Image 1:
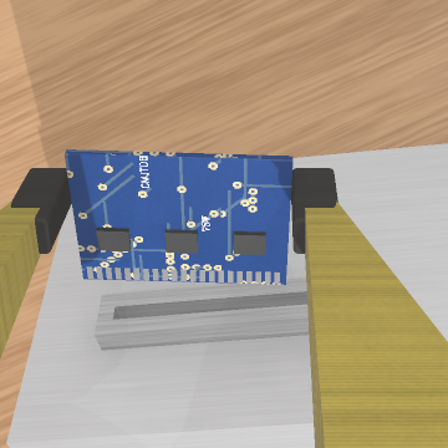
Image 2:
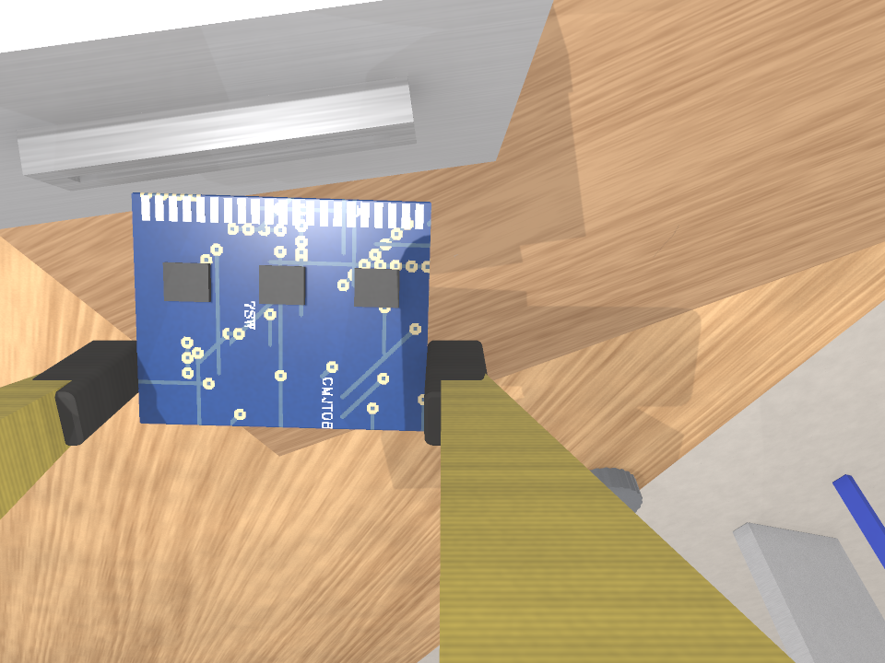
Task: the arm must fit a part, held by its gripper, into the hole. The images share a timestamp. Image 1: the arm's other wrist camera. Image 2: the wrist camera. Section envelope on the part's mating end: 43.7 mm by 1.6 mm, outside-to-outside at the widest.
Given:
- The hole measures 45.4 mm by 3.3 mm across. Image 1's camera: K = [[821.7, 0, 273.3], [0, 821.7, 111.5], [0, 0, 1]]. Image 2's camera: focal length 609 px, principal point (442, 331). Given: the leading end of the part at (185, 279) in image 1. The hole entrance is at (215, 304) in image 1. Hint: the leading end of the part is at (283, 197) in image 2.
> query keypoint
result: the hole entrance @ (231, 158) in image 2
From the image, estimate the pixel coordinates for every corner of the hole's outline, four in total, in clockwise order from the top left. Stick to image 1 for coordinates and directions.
(115, 306), (318, 290), (319, 303), (112, 319)
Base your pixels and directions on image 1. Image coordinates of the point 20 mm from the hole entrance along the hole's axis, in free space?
(197, 247)
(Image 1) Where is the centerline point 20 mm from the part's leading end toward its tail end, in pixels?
(182, 211)
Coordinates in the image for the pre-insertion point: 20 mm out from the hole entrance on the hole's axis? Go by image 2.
(252, 298)
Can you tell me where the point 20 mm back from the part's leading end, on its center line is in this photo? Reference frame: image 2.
(283, 331)
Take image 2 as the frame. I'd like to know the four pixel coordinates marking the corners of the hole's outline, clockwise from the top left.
(66, 177), (389, 133), (391, 140), (80, 182)
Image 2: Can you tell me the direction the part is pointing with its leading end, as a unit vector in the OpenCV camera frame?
[0.03, -0.99, -0.13]
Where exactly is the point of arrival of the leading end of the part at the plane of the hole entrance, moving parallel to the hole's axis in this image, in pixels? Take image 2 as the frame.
(277, 158)
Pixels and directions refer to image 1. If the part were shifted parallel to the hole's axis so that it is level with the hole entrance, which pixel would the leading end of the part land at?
(190, 295)
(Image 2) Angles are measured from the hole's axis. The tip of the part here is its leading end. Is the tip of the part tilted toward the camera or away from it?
toward
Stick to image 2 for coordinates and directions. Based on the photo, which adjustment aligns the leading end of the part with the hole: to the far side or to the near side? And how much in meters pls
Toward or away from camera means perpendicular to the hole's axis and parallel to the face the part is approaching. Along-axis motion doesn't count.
near side, 0.0014 m
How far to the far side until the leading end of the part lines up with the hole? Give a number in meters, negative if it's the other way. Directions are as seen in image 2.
-0.0014
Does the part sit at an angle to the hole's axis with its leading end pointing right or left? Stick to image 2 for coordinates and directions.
right
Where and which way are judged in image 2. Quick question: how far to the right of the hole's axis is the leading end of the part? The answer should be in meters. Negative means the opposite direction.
0.0063
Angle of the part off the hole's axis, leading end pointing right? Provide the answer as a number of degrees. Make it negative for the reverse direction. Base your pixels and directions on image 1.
-11
